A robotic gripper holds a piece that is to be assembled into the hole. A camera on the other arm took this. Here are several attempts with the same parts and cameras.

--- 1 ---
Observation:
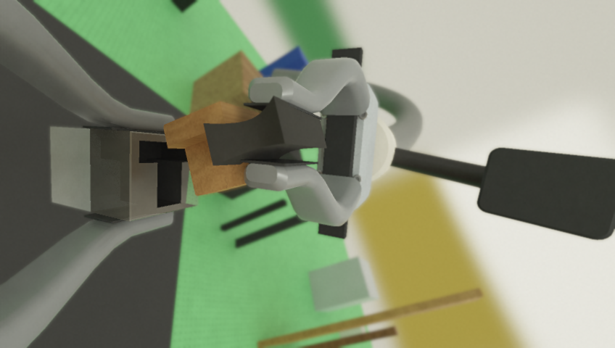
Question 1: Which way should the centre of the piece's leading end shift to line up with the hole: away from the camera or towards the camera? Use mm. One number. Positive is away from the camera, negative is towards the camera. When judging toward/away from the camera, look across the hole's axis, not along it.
2.6
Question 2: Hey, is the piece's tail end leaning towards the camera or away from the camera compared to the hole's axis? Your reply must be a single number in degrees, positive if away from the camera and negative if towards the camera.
-2
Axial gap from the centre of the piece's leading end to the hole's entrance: 15.0 mm

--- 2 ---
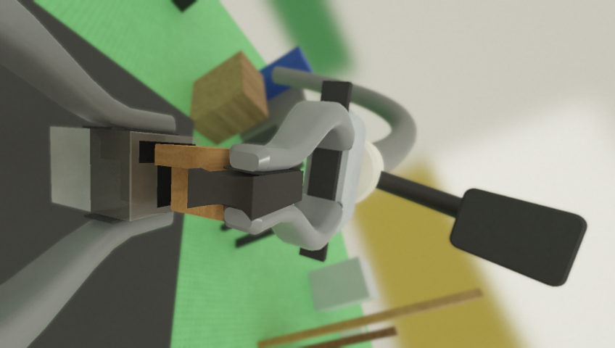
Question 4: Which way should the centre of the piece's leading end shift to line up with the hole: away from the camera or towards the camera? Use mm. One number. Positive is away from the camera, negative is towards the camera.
0.3
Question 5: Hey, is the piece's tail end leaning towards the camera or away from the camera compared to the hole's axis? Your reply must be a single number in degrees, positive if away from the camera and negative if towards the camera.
0
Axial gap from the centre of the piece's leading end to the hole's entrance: 6.3 mm
